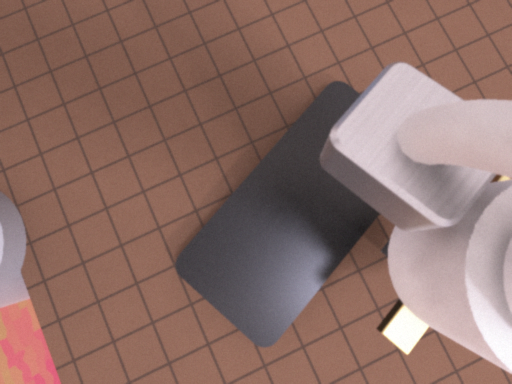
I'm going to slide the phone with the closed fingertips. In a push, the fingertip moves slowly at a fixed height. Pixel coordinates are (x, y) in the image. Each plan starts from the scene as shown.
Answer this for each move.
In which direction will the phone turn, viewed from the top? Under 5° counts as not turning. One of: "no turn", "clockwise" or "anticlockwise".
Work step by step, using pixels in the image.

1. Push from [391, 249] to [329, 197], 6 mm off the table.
Center of mass: [302, 207]
Looking along the push, its line passes 16 mm right of the center of mass.
Pushing on the right turns it counterclockwise.
Answer: anticlockwise

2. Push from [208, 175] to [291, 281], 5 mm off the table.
Center of mass: [302, 207]
Looking along the push, its line passes 35 mm right of the center of mass.
Pushing on the right turns it counterclockwise.
Answer: anticlockwise

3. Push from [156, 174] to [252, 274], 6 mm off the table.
Center of mass: [302, 207]
Looking along the push, its line passes 52 mm right of the center of mass.
Pushing on the right turns it counterclockwise.
Answer: anticlockwise

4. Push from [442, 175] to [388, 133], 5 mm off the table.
Center of mass: [302, 207]
Looking along the push, its line passes 76 mm right of the center of mass.
Pushing on the right turns it counterclockwise.
Answer: anticlockwise

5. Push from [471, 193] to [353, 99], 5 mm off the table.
Center of mass: [302, 207]
Looking along the push, its line passes 79 mm right of the center of mass.
Pushing on the right turns it counterclockwise.
Answer: anticlockwise

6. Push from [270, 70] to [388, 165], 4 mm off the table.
Center of mass: [302, 207]
Looking along the push, its line passes 58 mm left of the center of mass.
Pushing on the left turns it clockwise.
Answer: clockwise
